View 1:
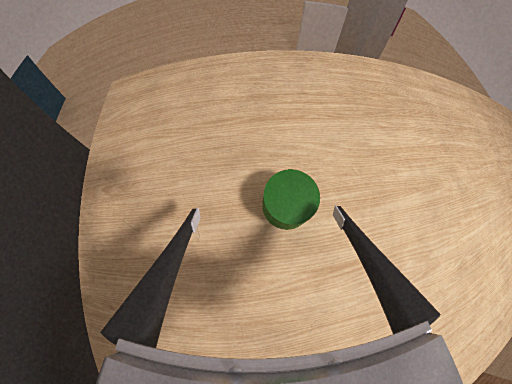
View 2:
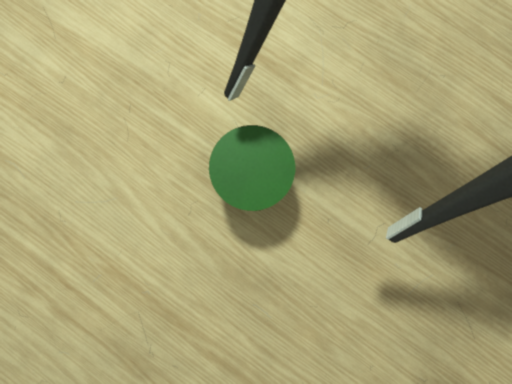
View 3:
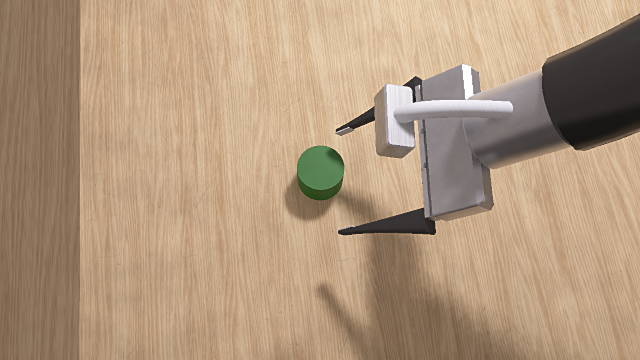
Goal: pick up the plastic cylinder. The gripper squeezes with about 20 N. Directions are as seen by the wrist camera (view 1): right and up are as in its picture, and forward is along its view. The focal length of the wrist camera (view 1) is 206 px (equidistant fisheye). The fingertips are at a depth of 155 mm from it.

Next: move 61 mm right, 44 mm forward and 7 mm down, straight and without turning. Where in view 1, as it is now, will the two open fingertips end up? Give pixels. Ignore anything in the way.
[274, 215] and [369, 211]

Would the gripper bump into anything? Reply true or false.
true
